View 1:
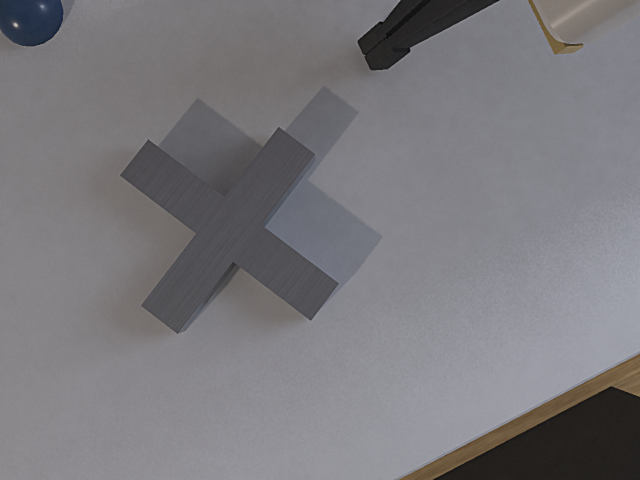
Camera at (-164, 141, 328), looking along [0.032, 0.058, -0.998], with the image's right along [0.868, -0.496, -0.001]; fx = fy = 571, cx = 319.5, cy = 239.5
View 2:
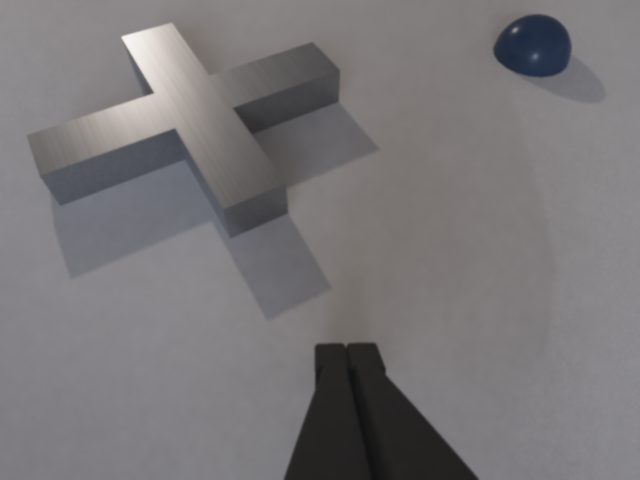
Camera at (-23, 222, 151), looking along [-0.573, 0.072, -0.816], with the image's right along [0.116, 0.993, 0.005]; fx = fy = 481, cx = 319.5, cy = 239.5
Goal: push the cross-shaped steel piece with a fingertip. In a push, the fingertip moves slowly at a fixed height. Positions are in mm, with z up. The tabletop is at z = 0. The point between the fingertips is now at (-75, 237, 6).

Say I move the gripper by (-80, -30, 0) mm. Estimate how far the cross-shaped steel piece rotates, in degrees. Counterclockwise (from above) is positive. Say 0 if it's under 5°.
0

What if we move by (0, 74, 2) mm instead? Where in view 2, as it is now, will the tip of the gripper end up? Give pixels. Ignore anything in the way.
(575, 341)
